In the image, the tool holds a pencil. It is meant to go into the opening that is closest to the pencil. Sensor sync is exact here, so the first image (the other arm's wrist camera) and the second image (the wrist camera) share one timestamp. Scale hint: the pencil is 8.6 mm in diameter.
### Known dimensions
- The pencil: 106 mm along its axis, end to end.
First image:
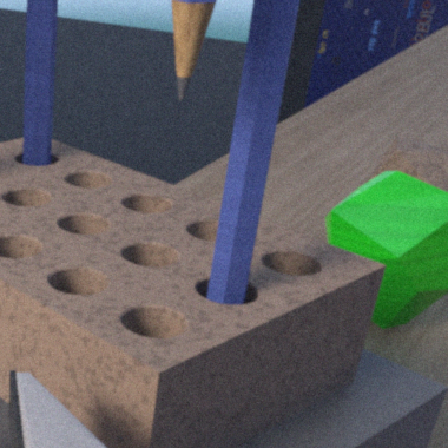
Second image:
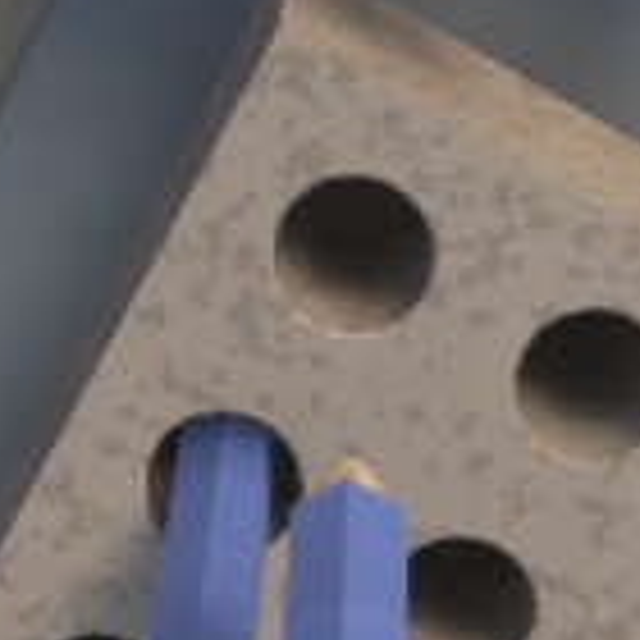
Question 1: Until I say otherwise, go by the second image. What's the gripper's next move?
It's lined up and straight, so slide it straight in.
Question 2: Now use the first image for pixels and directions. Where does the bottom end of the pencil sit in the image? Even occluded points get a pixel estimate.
[181, 99]
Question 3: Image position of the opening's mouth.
[154, 320]
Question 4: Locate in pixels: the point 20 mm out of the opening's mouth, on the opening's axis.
[165, 228]
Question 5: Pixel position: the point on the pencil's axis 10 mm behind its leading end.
[188, 39]
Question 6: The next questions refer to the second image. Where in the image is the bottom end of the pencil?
[351, 455]
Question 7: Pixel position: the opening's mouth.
[353, 257]
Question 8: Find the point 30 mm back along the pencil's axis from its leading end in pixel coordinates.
[347, 616]
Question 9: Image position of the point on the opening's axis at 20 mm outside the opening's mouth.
[350, 332]
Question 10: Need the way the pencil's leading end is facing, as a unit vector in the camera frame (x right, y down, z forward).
[-0.02, -0.46, 0.89]
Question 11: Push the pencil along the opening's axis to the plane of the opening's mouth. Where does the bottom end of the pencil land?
[356, 275]
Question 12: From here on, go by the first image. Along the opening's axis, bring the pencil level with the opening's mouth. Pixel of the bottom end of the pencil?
[154, 317]
